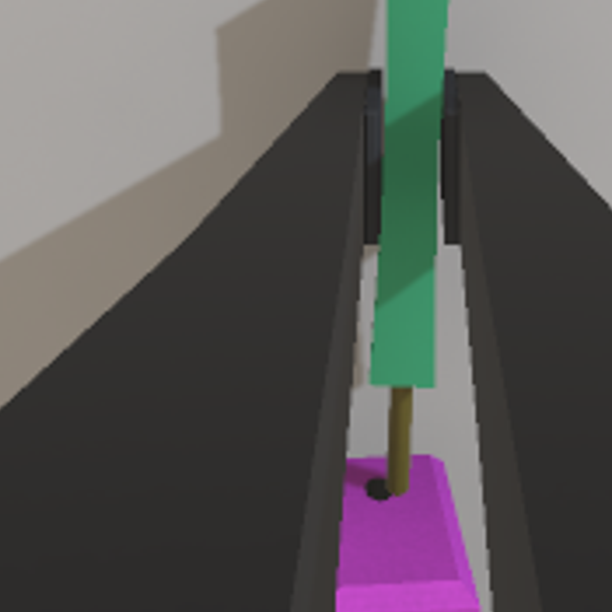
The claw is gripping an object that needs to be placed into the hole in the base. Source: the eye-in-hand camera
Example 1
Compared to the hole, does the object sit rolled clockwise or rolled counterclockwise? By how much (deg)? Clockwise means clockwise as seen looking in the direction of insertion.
Hard to tell from this view: somewhere between 40.0 degrees clockwise and 0.0 degrees. I'd look again from closer, or from another side.
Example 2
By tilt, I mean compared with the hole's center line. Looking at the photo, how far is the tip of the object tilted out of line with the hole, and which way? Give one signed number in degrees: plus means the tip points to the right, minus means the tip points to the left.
-2.3°
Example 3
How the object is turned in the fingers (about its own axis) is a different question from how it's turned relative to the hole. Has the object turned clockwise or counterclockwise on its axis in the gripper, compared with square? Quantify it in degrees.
Hard to tell from this view: probably between 8.0 degrees clockwise and 31.0 degrees counterclockwise. A closer look or another angle would help.
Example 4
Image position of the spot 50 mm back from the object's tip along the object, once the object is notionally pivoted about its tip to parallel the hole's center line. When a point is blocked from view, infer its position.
(397, 42)
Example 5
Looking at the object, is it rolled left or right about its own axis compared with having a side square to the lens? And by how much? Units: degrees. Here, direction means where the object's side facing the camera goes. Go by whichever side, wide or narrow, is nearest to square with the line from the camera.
Hard to tell from this view: somewhere between 31.0 degrees left and 8.0 degrees right. A closer look or another angle would help.
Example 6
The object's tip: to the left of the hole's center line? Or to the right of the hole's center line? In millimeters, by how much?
right, 2.1 mm
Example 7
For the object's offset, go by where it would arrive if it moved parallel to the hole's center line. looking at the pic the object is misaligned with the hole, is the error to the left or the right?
to the right
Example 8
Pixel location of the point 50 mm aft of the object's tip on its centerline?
(415, 41)
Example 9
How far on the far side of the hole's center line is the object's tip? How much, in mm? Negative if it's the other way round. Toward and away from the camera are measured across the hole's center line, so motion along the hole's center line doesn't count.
0.2
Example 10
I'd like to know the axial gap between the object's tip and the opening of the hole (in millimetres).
0.2 mm
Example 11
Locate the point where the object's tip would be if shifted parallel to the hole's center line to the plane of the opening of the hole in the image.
(397, 488)
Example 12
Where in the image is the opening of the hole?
(379, 489)
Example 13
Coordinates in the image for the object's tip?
(397, 486)
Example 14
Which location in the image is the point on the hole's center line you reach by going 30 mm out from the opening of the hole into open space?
(379, 222)
